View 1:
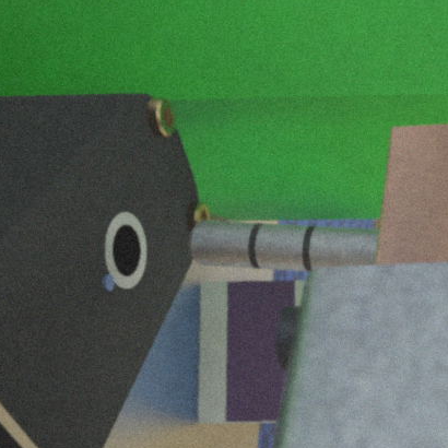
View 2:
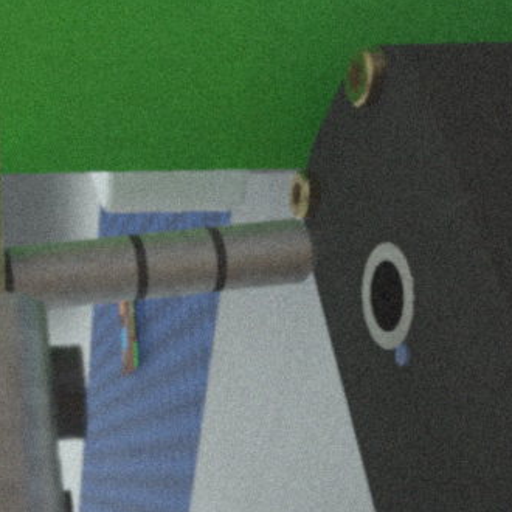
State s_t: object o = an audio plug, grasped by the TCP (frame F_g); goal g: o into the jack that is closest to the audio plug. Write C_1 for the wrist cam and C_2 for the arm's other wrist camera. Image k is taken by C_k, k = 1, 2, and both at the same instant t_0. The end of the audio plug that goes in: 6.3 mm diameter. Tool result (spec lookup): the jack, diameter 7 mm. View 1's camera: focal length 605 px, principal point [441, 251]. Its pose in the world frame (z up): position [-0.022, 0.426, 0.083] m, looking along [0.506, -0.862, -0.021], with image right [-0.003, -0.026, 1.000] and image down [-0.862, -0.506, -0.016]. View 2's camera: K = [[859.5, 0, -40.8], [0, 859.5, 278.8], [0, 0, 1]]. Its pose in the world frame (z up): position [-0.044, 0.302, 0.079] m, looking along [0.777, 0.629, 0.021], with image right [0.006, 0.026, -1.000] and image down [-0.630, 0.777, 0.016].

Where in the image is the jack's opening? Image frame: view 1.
[126, 250]
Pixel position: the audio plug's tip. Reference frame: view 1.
[196, 242]
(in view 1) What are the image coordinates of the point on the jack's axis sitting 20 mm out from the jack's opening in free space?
[274, 248]
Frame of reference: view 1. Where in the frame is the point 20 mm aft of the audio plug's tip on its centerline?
[334, 250]
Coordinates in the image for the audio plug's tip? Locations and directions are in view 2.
[306, 249]
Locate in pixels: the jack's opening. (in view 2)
[386, 295]
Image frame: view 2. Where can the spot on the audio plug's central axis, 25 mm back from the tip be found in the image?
[52, 275]
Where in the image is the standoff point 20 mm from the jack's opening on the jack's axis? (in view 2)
[178, 299]
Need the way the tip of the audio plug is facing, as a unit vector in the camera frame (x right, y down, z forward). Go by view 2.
[0.99, -0.10, 0.04]
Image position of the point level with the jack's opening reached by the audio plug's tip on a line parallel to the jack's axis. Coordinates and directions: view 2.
[384, 248]
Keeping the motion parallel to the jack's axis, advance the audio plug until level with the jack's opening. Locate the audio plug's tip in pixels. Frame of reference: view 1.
[143, 243]
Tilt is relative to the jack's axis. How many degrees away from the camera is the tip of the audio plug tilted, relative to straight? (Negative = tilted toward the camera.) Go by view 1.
4°
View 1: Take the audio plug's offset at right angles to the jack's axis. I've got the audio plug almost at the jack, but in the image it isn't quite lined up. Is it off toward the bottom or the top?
top
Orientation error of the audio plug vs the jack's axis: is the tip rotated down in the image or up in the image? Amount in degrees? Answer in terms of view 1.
Up, 4°
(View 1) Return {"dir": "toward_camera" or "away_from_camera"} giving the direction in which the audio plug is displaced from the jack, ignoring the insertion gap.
{"dir": "away_from_camera"}
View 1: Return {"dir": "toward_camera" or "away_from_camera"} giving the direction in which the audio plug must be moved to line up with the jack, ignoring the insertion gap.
{"dir": "toward_camera"}
